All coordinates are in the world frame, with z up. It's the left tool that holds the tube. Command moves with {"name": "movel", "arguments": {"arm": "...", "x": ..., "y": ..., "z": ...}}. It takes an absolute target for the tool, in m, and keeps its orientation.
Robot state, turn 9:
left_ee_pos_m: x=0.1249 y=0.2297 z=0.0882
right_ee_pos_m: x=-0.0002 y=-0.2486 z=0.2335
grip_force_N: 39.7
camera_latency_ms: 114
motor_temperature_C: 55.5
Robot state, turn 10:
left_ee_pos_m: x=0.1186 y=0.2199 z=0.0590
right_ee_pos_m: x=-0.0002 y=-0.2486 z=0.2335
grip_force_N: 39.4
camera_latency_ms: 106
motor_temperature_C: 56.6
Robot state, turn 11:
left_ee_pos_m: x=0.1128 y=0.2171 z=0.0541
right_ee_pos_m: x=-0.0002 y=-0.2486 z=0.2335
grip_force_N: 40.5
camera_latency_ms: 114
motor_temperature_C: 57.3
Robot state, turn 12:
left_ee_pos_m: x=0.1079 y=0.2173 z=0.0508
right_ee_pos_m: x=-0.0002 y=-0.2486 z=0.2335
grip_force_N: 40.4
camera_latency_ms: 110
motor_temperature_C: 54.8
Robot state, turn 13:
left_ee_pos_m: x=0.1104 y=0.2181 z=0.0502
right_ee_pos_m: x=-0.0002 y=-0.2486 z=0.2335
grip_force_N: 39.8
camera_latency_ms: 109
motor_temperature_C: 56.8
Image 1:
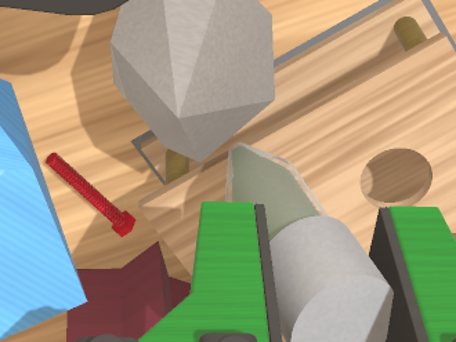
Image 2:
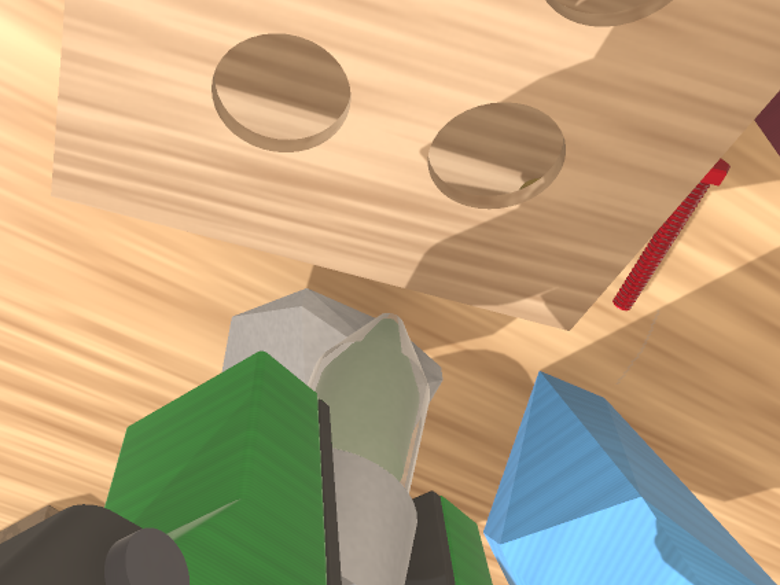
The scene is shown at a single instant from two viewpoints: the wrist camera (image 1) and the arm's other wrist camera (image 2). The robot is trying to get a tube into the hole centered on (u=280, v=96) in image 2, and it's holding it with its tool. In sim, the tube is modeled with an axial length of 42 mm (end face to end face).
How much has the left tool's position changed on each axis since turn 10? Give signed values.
x=-0.0082 y=-0.0018 z=-0.0088
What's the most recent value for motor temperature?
56.8 C
